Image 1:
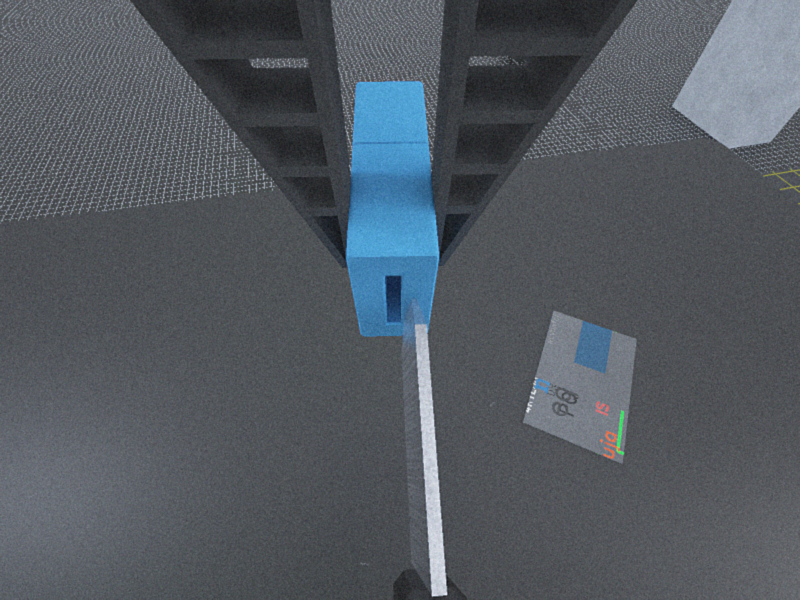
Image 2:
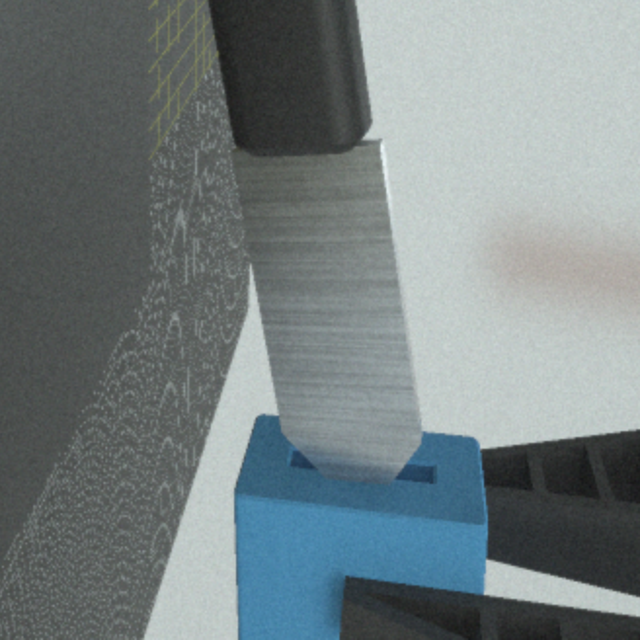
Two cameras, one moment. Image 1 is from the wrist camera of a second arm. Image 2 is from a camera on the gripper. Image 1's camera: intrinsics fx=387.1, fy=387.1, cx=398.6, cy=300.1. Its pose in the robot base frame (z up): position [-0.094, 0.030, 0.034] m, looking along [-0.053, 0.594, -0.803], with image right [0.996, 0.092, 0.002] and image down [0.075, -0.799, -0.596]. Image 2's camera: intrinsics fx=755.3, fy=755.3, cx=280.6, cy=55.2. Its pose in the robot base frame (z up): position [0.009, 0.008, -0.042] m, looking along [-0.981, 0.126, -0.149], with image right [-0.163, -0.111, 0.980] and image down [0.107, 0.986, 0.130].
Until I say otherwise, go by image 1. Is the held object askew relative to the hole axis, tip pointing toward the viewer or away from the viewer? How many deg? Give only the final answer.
8° toward
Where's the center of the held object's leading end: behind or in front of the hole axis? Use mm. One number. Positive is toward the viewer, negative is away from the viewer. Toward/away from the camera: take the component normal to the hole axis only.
-0.3
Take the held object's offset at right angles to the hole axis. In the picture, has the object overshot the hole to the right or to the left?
It has overshot to the right.
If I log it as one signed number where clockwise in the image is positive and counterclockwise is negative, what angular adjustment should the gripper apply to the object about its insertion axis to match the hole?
-7°
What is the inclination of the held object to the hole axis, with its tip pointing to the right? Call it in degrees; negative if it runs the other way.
-1
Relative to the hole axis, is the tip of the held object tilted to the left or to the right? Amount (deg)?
1° left
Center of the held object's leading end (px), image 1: x=410, y=306
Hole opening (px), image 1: x=393, y=302
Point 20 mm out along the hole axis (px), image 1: x=395, y=386
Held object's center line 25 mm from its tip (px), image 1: x=417, y=418
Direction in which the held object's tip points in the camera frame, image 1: [-0.04, -0.92, 0.38]
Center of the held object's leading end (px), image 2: x=358, y=478
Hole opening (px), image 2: x=361, y=464
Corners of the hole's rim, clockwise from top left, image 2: x=293, y=447, x=433, y=464, x=433, y=481, x=289, y=464
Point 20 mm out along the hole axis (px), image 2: x=362, y=348
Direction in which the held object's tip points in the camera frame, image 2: [0.16, 0.96, 0.22]
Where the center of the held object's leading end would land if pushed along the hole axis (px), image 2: x=358, y=483
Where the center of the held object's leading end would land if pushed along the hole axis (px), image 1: x=410, y=302
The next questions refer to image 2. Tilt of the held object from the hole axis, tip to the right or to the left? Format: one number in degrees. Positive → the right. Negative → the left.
8
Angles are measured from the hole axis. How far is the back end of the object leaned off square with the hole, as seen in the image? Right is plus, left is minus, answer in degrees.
-8°
